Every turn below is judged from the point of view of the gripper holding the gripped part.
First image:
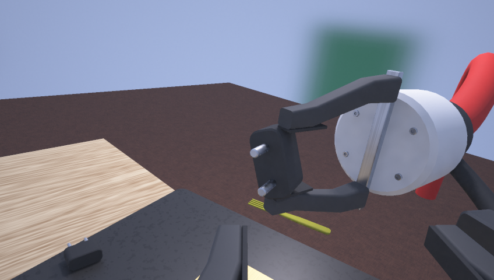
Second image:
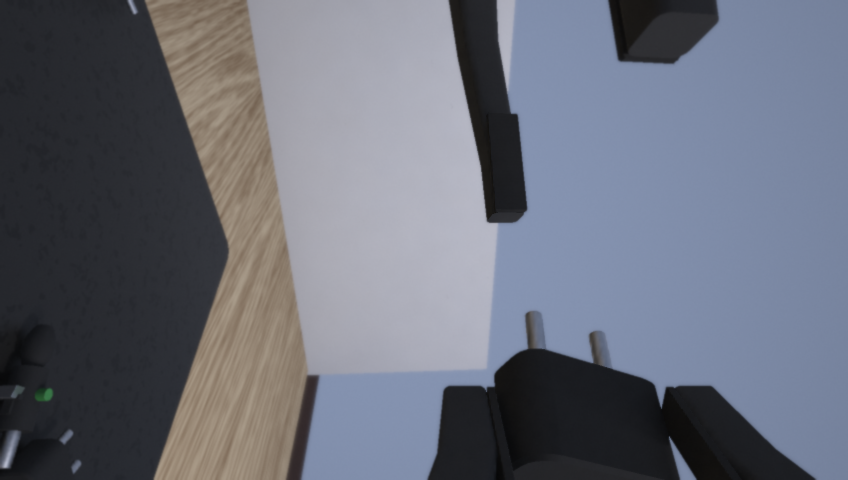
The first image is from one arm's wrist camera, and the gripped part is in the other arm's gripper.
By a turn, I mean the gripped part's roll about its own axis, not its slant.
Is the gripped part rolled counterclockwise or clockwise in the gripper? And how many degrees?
clockwise, 23 degrees
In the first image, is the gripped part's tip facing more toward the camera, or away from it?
toward
